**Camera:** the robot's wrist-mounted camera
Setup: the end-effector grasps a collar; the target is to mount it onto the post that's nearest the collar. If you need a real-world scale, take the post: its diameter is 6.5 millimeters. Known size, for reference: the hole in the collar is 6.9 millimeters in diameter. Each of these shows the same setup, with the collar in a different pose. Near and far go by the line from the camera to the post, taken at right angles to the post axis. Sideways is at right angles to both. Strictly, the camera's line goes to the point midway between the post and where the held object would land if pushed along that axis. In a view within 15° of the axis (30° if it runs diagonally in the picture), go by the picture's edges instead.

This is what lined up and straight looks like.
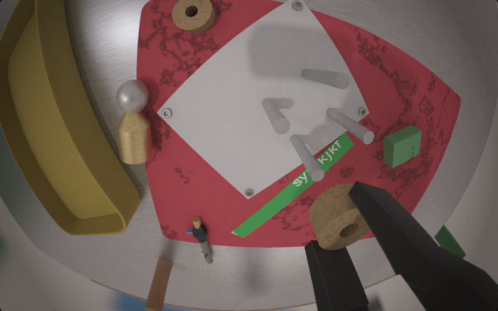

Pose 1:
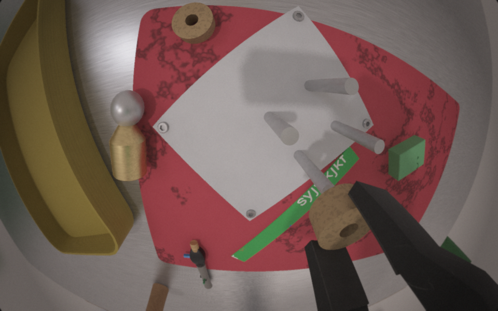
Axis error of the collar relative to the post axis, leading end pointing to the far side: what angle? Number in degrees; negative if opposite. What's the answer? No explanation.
-5

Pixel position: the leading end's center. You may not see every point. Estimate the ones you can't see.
(336, 206)

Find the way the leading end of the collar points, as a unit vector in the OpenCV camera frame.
[-0.04, -0.47, 0.88]

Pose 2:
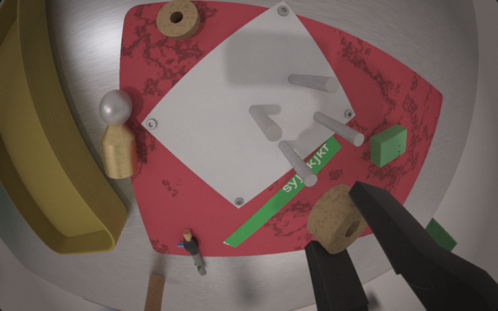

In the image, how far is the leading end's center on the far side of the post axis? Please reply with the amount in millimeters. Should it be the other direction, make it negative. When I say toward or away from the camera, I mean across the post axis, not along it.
-1.2

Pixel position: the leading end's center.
(330, 210)

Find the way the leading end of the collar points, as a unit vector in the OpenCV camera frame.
[-0.35, -0.33, 0.87]
